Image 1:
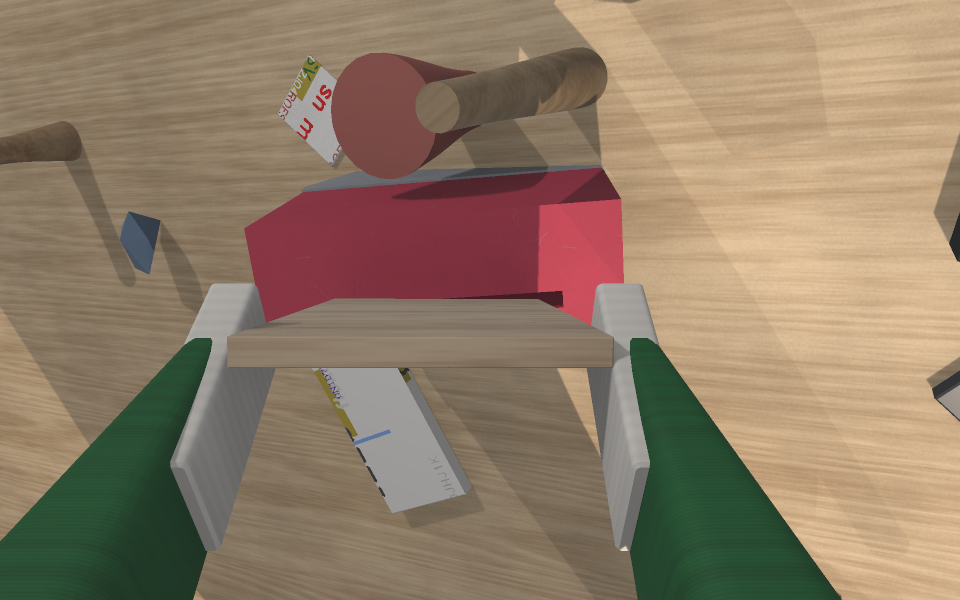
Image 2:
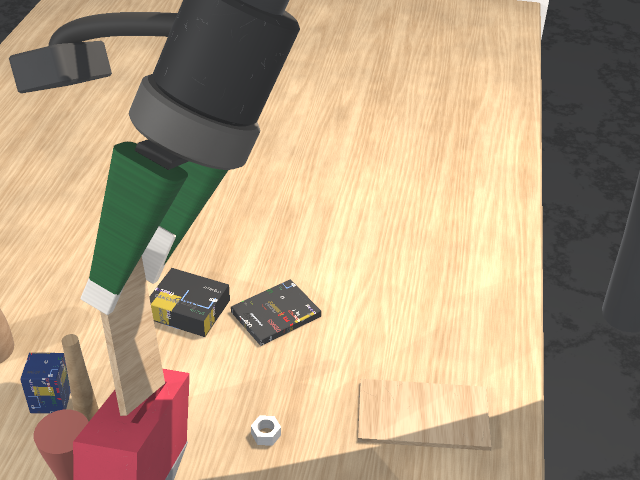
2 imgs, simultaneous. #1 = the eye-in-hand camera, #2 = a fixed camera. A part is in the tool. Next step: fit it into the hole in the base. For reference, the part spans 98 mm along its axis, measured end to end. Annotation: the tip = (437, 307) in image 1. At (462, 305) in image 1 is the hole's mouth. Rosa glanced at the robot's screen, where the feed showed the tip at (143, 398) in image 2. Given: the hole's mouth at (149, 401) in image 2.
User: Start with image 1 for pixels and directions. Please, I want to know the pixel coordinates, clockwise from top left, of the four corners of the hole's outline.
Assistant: (363, 304), (562, 290), (563, 307), (366, 320)
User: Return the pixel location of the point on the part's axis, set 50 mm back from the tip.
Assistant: (431, 323)
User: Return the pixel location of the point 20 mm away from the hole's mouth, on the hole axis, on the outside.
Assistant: (455, 330)
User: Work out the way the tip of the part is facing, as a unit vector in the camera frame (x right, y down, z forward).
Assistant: [-0.04, -0.06, 1.00]
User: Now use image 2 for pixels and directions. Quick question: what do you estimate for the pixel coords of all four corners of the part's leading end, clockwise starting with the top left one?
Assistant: (120, 415), (159, 383), (165, 383), (126, 415)
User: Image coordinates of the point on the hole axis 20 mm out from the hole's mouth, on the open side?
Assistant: (150, 374)
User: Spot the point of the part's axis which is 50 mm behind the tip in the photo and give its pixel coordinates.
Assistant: (130, 326)
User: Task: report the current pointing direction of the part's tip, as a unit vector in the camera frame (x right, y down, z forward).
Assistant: [0.14, 0.97, 0.18]
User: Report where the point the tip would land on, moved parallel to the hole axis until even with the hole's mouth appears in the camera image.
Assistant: (143, 405)
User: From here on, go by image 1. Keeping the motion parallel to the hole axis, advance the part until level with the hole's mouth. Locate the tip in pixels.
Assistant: (439, 301)
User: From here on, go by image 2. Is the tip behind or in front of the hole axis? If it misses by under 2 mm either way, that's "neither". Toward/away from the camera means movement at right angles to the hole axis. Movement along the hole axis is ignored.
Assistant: in front
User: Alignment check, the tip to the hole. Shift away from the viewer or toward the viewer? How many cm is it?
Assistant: away, 0.56 cm
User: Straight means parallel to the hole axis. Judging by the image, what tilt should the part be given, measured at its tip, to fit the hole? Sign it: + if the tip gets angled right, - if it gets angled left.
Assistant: -11°
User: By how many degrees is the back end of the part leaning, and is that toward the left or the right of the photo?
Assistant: 11°, toward the left.
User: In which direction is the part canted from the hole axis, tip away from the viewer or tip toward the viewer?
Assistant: toward
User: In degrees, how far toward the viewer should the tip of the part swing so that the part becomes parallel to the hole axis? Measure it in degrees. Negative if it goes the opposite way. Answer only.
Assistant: -12
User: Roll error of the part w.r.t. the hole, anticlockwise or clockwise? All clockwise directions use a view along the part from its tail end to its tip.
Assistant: clockwise
